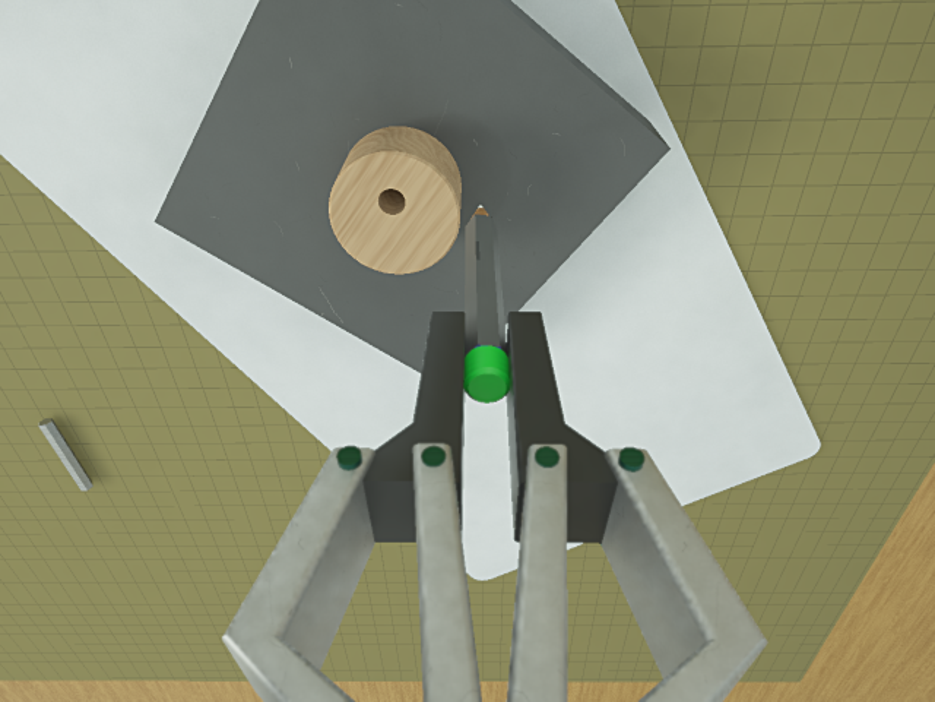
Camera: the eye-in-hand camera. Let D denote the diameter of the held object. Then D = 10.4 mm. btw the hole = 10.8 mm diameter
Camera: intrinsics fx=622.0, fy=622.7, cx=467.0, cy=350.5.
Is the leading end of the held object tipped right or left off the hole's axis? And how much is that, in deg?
0°

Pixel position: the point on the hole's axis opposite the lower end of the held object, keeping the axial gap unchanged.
[384, 230]

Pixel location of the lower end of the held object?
[480, 206]

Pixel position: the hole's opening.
[391, 201]

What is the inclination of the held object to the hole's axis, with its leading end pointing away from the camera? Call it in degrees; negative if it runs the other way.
0

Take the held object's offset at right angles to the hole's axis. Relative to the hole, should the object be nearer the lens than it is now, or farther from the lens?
Farther

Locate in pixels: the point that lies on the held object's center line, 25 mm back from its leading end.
[481, 238]

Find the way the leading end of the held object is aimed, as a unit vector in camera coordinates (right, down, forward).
[0.00, -0.59, 0.81]

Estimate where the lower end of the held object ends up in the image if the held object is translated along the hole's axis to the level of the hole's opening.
[480, 179]

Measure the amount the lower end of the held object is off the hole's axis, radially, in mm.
36
